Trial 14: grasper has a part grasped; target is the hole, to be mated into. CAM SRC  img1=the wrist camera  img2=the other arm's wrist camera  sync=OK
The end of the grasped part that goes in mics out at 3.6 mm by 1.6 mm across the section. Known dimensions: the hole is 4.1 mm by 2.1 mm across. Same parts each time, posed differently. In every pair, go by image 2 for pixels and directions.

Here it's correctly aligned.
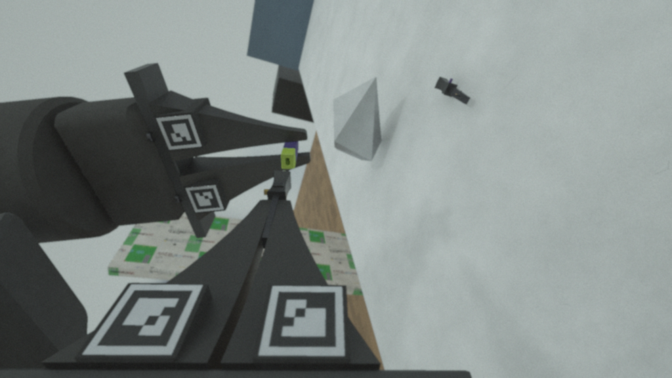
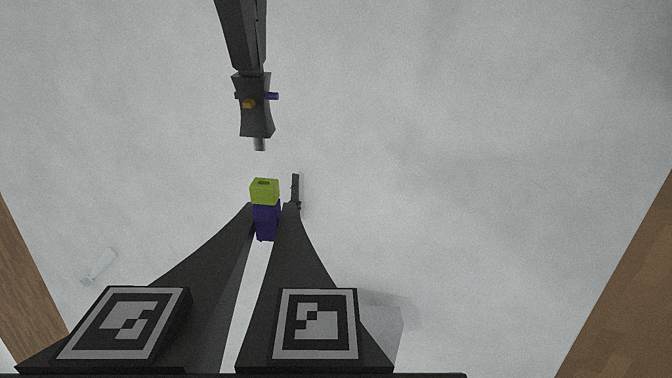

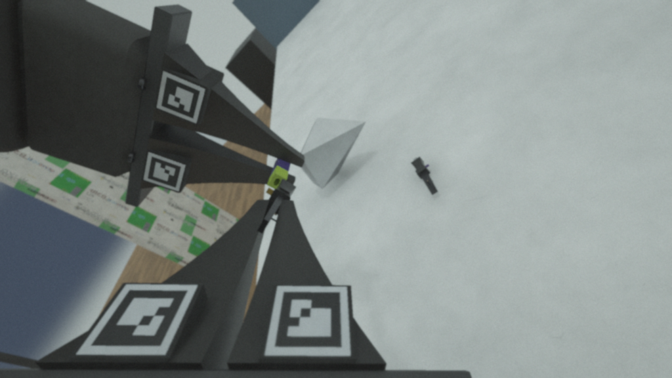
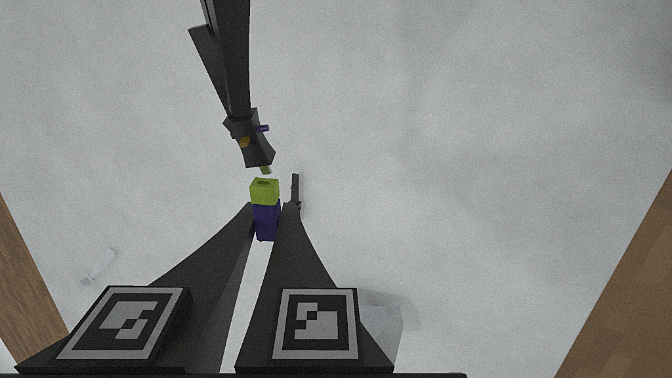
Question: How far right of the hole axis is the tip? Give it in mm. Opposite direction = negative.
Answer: 1.4
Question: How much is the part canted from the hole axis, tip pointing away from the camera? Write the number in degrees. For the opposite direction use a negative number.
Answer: 4.8
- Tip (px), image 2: (267, 172)
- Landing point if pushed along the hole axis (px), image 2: (267, 174)
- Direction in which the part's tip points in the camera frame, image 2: [0.21, 0.72, 0.66]

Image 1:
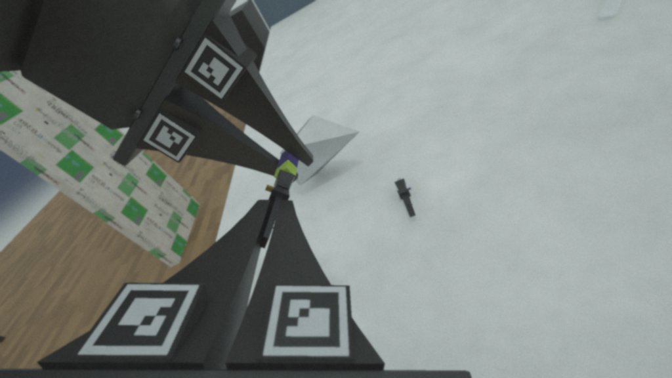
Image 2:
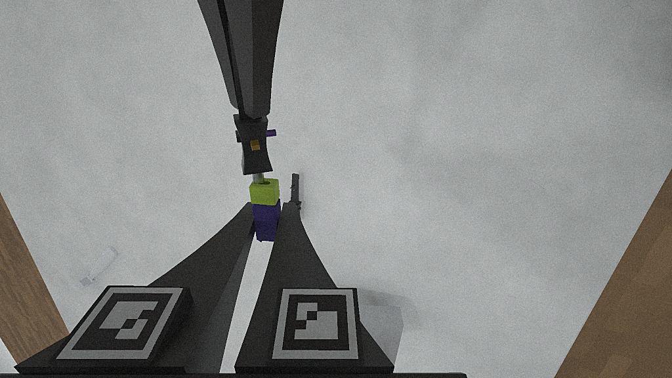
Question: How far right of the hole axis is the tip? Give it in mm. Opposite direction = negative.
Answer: -1.5
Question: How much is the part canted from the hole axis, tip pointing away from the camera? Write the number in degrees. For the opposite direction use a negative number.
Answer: 2.2
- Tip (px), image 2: (258, 182)
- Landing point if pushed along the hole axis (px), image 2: (258, 182)
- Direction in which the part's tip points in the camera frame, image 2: [-0.04, 0.81, 0.59]

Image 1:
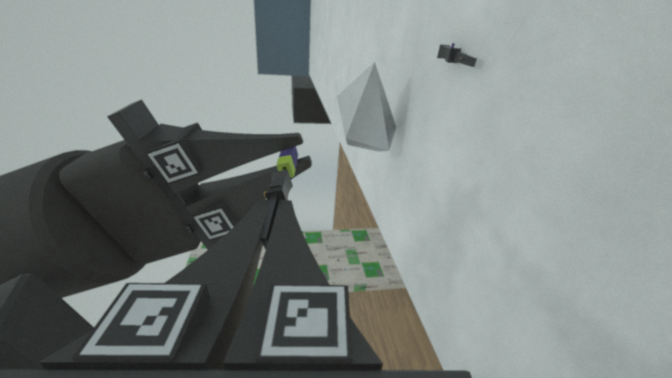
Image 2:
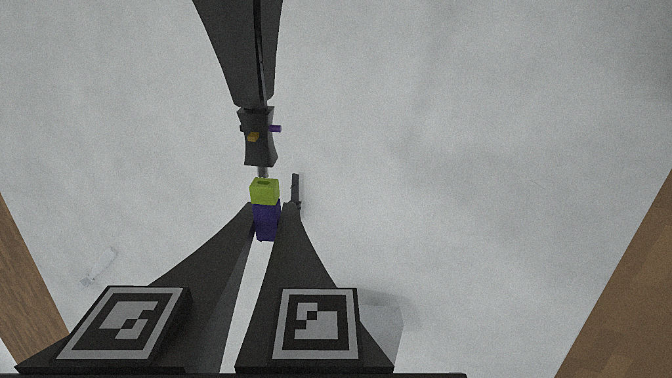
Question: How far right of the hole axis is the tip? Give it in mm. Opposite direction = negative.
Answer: 0.0
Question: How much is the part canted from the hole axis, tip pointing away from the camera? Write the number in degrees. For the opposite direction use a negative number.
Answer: 0.1
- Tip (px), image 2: (263, 176)
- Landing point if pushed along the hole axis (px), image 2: (263, 182)
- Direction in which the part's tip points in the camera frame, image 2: [-0.04, 0.83, 0.56]
